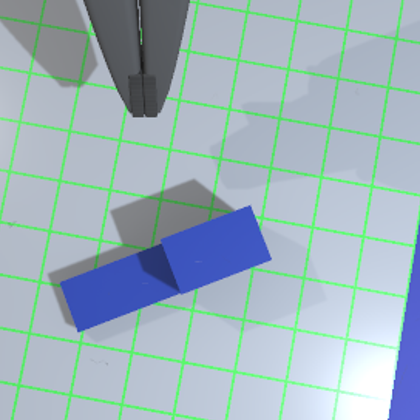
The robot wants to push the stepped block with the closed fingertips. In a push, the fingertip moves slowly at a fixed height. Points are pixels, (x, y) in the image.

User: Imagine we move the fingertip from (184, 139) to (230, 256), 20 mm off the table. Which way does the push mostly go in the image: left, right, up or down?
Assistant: down

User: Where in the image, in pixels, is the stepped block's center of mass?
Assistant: (187, 261)

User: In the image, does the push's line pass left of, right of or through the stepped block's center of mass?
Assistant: Right of it

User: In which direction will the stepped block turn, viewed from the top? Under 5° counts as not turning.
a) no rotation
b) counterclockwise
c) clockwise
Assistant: c
